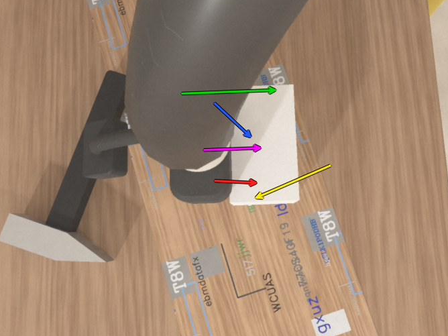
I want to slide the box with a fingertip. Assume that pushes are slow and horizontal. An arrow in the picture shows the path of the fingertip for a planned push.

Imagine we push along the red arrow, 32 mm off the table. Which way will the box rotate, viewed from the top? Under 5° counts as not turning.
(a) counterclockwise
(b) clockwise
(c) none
a
